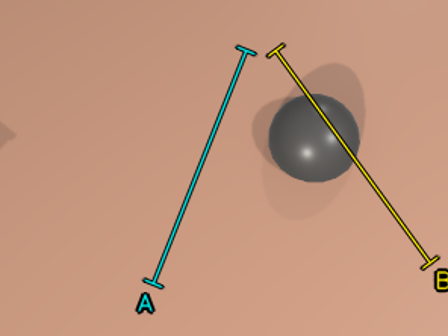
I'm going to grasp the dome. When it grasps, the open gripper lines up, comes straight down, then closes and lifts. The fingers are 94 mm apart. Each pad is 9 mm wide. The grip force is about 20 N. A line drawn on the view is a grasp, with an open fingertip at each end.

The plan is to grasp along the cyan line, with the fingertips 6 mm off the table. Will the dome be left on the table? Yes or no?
Yes
